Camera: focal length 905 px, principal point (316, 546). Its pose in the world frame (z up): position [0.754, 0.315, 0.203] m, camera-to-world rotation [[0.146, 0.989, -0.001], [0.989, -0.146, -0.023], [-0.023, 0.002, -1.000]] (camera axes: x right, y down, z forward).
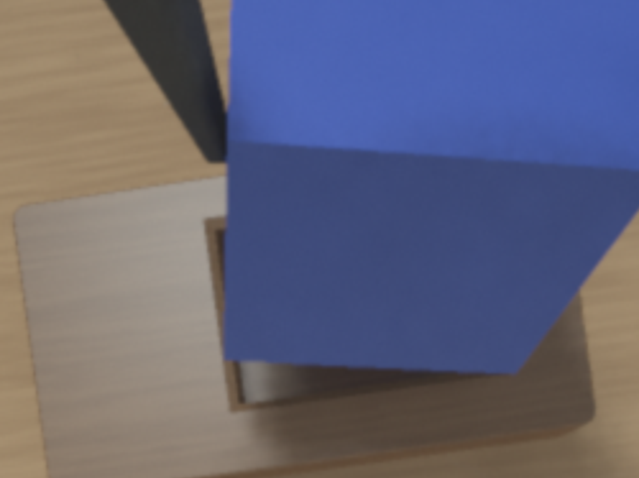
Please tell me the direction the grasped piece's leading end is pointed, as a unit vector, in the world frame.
[0.22, -0.16, -0.96]
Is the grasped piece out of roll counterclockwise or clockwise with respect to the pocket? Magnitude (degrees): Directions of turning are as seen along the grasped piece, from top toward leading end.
clockwise, 8 degrees
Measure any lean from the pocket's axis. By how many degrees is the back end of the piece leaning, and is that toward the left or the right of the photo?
6°, toward the right.
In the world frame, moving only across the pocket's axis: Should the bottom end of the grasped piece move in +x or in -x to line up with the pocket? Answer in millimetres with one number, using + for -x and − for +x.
3
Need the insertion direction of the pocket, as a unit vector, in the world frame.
[0.00, 0.00, -1.00]
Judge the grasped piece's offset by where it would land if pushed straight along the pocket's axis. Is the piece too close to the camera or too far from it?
Too close
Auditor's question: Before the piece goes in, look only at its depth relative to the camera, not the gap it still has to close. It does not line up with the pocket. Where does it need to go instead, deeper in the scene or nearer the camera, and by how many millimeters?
Deeper in the scene, 3 mm
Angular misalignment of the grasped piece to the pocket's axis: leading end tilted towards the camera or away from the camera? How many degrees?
towards, 15 degrees
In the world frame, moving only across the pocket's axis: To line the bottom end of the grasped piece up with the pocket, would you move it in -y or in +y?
-y
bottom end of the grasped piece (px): (370, 280)
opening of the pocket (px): (357, 295)
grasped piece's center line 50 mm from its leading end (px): (431, 85)
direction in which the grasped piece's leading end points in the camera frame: [-0.11, 0.24, 0.97]
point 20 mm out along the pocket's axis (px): (359, 266)
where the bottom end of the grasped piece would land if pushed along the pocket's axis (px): (366, 308)
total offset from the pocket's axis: 3 mm
